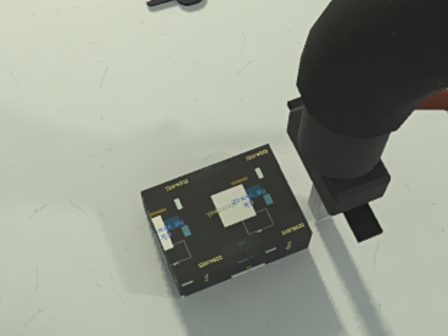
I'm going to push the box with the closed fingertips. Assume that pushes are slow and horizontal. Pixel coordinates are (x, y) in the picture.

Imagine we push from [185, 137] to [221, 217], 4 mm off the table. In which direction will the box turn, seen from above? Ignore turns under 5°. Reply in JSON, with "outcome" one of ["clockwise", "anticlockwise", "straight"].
{"outcome": "straight"}
